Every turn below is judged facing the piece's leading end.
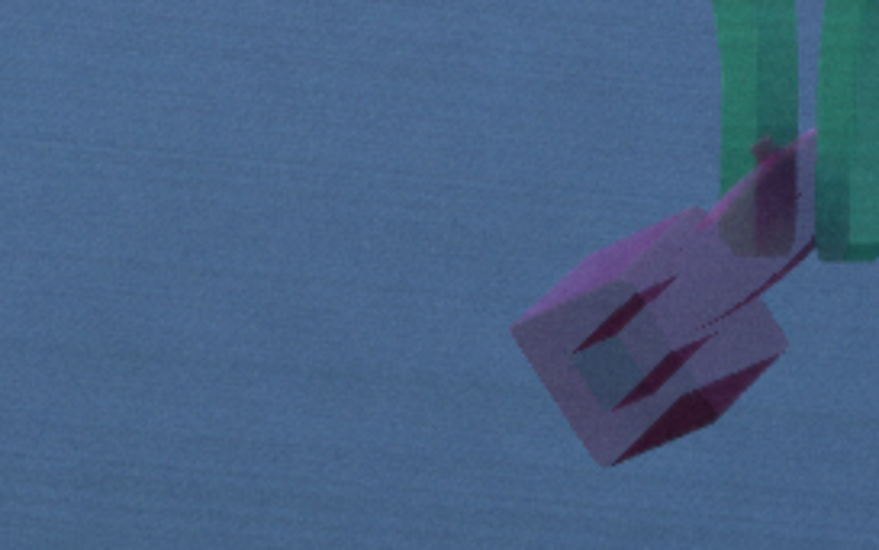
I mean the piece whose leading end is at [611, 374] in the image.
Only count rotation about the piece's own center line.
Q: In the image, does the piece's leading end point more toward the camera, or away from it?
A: Toward
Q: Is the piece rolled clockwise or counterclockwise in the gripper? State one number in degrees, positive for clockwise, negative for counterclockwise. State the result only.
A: -19
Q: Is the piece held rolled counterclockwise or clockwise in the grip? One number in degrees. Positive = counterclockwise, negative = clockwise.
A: 19
